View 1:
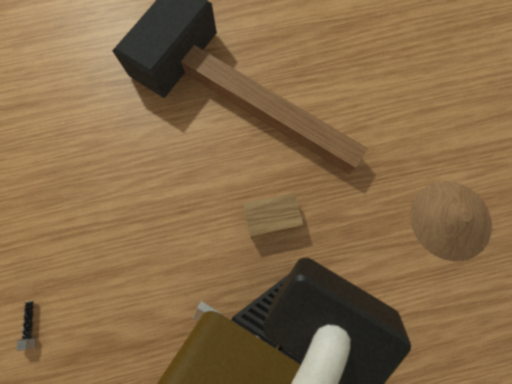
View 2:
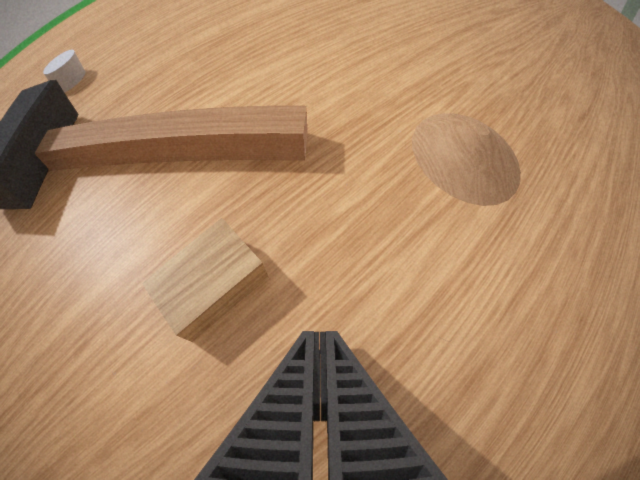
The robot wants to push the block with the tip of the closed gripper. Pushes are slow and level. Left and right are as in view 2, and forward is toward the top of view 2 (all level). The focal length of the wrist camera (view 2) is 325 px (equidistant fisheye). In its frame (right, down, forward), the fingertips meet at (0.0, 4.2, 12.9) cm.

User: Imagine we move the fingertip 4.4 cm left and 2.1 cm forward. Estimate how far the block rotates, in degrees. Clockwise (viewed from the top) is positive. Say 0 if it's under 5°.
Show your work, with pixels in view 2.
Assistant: The push goes from (319, 341) to (221, 291).
In view 2, it goes mostly left.
The center of mass is at (205, 280).
The push's line passes through the center of mass.
Pushing left, through the center of mass, slides it with almost no turn.
Answer: 0
